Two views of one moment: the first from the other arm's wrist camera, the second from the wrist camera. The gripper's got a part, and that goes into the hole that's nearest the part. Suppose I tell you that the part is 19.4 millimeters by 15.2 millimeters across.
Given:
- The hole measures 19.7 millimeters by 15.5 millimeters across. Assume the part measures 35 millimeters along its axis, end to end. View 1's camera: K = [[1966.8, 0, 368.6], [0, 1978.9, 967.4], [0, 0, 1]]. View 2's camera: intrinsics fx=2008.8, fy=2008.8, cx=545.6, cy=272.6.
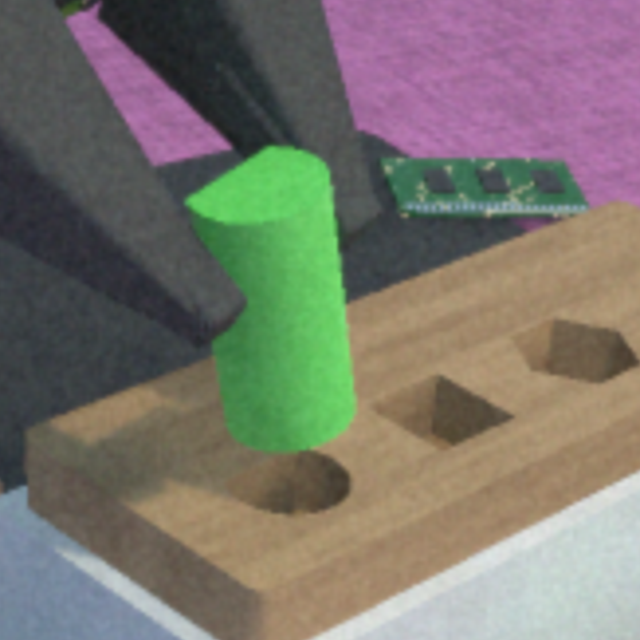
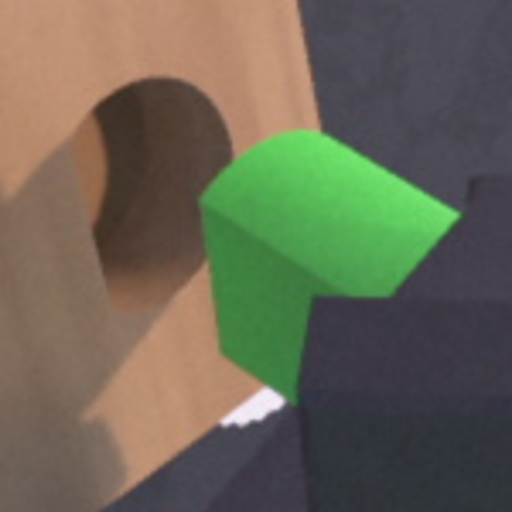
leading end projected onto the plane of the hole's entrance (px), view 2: (157, 205)
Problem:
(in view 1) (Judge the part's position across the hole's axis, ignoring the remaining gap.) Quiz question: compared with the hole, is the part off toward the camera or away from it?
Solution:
Toward it
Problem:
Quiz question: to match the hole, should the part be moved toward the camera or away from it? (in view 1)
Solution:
Away from it
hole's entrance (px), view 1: (287, 479)
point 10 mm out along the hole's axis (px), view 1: (291, 419)
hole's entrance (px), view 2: (144, 196)
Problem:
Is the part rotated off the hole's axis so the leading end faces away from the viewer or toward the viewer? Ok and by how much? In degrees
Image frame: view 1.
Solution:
away, 6 degrees
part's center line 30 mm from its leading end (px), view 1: (263, 222)
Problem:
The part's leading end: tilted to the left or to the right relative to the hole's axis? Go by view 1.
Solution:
right
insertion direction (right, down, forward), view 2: [-0.79, -0.27, 0.56]
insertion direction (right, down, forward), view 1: [-0.08, 0.71, 0.70]
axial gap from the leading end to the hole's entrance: 1.2 cm
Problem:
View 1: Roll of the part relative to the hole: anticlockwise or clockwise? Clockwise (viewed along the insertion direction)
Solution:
anticlockwise
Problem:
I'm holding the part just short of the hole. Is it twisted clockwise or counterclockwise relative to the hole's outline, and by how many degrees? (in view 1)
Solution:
Counterclockwise, 3 degrees.
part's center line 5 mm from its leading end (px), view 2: (308, 273)
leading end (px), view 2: (263, 244)
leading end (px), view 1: (290, 412)
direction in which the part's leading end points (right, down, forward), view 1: [0.09, 0.64, 0.77]
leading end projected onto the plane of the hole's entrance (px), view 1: (285, 485)
